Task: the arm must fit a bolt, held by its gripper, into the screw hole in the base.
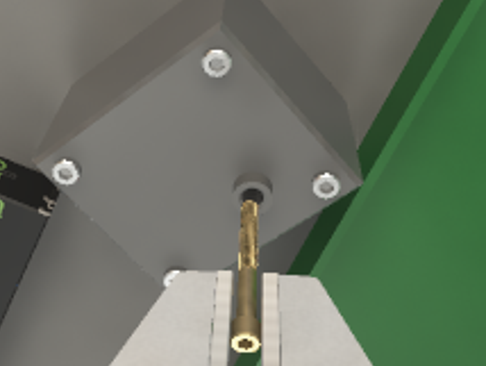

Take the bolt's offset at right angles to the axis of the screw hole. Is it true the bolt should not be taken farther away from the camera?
No

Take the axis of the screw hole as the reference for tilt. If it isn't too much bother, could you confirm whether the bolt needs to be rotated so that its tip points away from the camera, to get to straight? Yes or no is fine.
Yes

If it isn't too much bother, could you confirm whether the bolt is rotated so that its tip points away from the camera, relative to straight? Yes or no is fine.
No

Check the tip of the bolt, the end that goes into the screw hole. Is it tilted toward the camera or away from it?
Toward the camera
